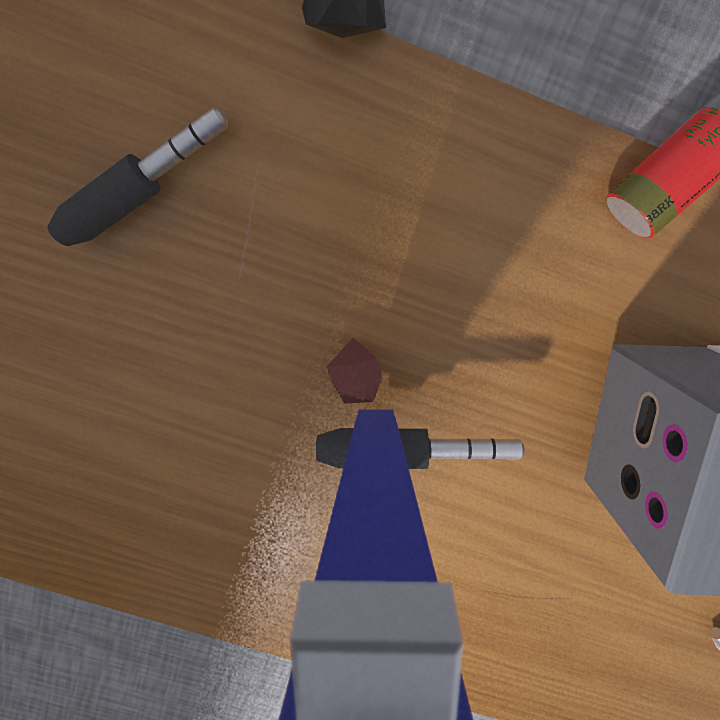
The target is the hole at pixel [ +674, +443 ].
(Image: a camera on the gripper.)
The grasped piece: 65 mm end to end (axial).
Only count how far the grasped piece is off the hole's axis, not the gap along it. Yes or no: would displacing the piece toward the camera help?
Yes

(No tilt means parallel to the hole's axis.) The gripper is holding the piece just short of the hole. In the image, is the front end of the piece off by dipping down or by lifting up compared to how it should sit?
up

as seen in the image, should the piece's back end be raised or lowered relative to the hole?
it should be raised.

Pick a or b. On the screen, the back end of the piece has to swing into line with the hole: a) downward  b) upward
b

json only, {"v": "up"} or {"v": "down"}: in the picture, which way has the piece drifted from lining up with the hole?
{"v": "down"}
